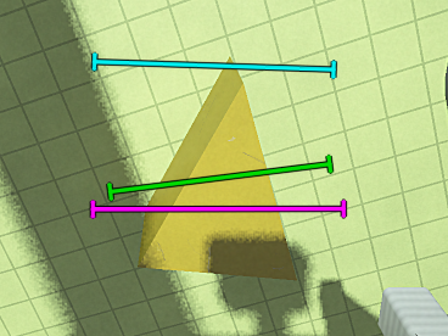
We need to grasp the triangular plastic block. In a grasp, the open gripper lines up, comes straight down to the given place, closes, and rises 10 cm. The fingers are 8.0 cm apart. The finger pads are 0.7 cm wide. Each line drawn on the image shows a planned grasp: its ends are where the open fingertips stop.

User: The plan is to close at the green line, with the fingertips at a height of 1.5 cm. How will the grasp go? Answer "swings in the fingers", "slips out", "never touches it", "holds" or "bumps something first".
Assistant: holds
